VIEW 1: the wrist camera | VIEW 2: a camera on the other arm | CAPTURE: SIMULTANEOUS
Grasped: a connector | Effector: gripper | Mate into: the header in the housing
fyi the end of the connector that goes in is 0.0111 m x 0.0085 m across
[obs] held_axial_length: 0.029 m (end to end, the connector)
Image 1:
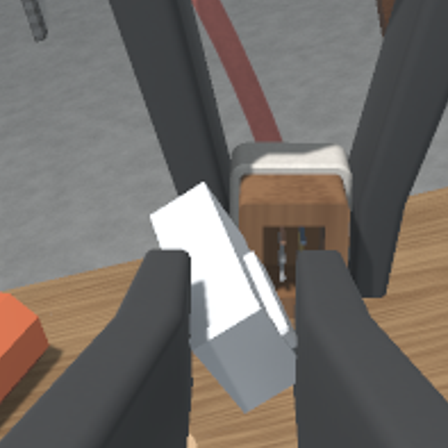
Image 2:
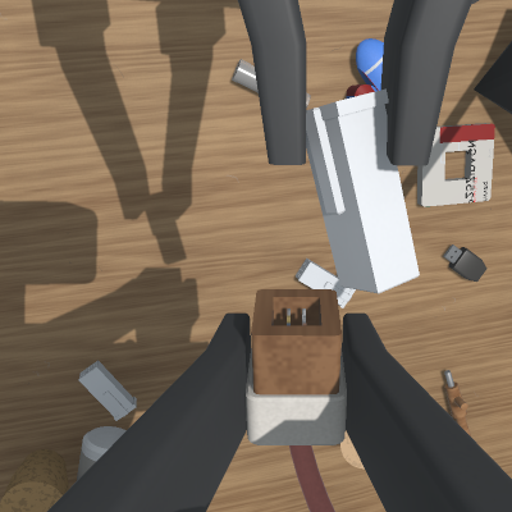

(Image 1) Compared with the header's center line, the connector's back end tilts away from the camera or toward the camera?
away
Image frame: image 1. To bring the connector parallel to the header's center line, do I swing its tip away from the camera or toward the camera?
away
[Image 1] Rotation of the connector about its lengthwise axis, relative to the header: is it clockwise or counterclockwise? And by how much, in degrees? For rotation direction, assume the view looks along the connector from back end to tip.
31° counterclockwise
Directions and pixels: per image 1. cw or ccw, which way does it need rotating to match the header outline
cw
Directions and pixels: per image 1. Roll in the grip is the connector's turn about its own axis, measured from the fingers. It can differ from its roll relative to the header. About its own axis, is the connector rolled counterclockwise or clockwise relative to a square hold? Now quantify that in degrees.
29° counterclockwise
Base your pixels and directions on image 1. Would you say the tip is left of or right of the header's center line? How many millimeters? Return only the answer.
13.6 mm left
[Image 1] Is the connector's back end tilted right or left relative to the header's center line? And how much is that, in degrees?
15° right
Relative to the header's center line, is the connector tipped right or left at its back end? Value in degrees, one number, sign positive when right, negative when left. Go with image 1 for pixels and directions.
15
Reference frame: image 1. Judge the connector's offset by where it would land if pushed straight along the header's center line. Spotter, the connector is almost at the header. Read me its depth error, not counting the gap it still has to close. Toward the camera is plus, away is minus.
+10.6 mm
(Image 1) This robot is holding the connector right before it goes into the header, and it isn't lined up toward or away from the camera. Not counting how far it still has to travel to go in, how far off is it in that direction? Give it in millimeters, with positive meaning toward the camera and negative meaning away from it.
+10.6 mm
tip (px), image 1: (196, 225)
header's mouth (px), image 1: (293, 262)
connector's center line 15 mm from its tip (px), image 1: (223, 290)
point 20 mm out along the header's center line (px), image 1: (299, 325)
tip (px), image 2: (379, 282)
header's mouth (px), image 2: (296, 310)
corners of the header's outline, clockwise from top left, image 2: (273, 297), (319, 297), (321, 326), (271, 325)
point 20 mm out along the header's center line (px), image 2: (296, 209)
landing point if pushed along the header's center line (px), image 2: (374, 339)
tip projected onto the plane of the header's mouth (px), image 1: (200, 195)
